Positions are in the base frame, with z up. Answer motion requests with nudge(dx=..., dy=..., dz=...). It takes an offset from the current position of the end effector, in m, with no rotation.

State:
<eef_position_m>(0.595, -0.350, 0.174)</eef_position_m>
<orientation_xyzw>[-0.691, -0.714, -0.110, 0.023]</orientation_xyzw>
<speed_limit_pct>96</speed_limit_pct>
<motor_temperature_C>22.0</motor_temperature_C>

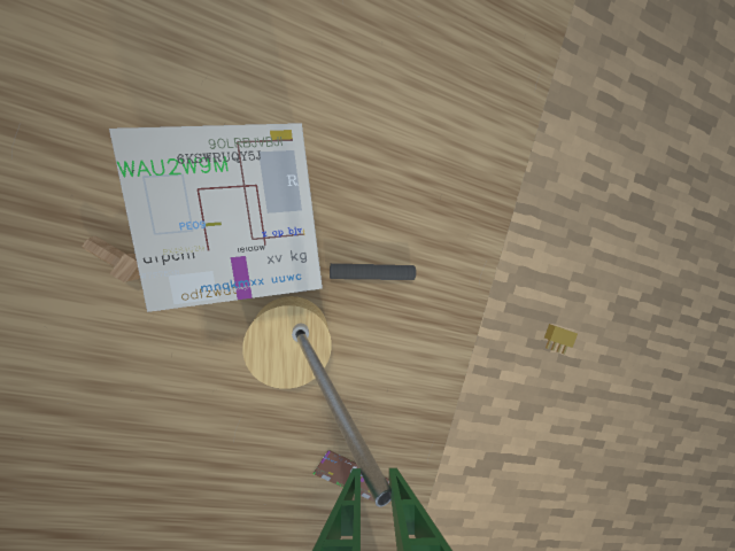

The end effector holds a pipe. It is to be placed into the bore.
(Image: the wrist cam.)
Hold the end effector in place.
nudge(dx=0.000, dy=0.000, dz=0.000)
